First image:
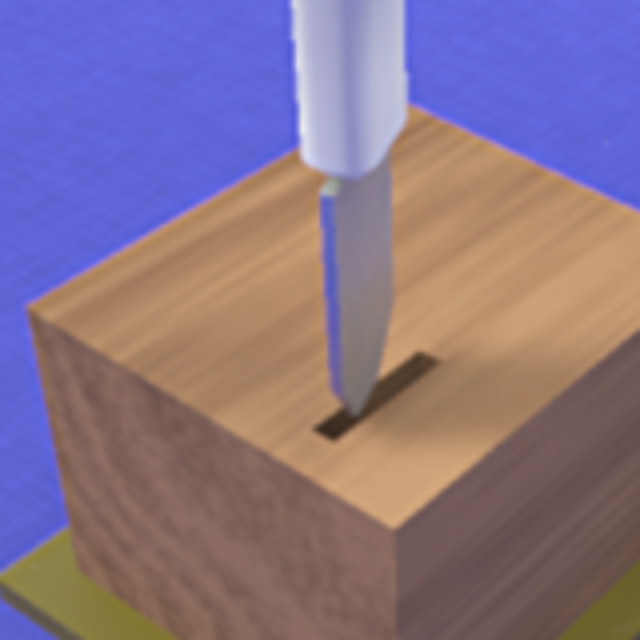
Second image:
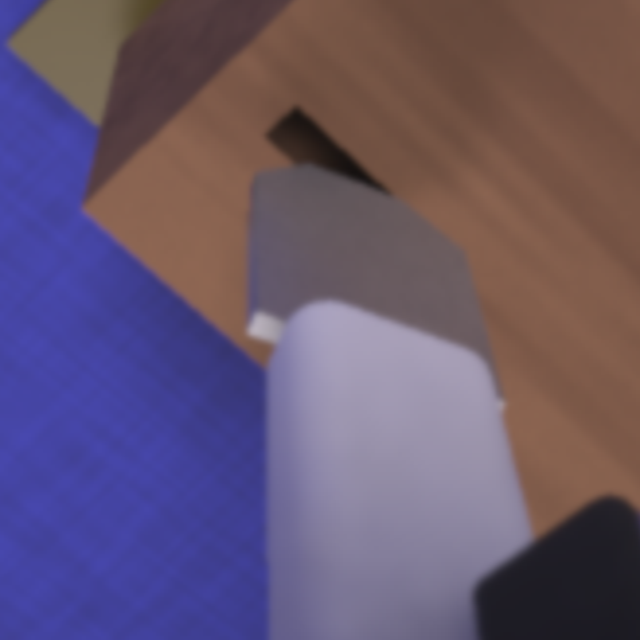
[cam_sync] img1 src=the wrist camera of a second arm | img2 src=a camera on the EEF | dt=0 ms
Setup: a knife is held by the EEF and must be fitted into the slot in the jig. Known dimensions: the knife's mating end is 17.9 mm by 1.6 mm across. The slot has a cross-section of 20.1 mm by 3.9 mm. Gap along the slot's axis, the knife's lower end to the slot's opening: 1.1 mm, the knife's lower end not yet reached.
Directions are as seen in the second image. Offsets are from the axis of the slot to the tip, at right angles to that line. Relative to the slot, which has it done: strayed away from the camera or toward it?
toward
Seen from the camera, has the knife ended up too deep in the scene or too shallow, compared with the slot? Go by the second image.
Too shallow
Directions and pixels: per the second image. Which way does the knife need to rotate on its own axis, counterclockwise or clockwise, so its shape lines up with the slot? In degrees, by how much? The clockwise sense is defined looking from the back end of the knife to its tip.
22.4° clockwise
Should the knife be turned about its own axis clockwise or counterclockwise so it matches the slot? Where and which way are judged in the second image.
clockwise
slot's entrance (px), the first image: (378, 394)
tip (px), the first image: (365, 394)
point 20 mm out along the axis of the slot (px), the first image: (374, 265)
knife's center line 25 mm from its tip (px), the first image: (358, 229)
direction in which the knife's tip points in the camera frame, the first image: [-0.07, 0.75, 0.66]
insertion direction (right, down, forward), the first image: [-0.07, 0.75, 0.66]
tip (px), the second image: (353, 186)
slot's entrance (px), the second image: (366, 200)
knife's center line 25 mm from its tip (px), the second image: (370, 305)
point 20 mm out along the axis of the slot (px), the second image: (379, 293)
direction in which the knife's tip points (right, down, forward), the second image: [-0.11, -0.39, 0.91]
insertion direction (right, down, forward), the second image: [-0.11, -0.39, 0.91]
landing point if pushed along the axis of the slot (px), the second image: (353, 182)
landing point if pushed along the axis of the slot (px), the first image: (365, 401)
